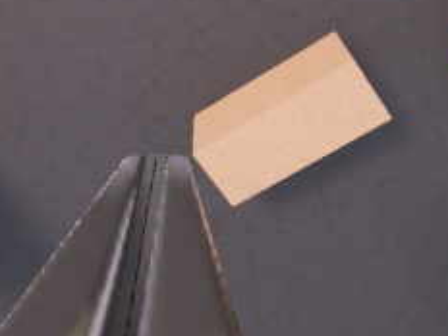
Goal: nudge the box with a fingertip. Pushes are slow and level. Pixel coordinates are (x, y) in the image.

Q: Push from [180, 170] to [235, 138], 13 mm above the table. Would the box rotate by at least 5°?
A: No

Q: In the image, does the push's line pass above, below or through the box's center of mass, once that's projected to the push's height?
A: Through it

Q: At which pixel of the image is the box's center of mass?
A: [285, 116]

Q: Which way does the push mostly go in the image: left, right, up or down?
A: right
